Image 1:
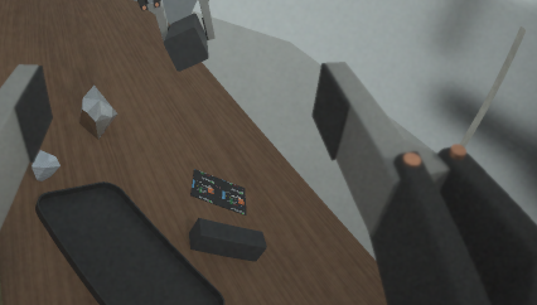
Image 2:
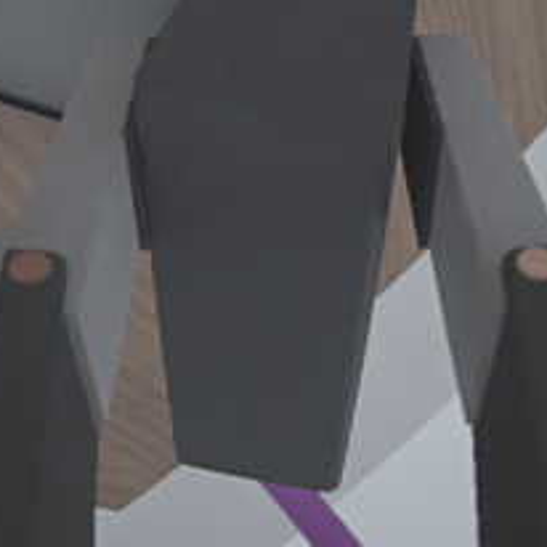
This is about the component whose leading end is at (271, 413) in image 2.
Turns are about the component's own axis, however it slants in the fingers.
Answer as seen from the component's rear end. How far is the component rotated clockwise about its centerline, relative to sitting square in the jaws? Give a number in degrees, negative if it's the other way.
12
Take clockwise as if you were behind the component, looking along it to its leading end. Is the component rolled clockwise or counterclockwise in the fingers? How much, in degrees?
Clockwise, 12 degrees
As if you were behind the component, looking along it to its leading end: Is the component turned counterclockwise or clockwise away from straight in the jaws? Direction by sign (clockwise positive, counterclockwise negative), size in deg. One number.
12
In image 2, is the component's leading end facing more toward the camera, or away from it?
Away
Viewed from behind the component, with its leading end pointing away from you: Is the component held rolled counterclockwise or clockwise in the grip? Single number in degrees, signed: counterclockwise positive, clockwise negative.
-12
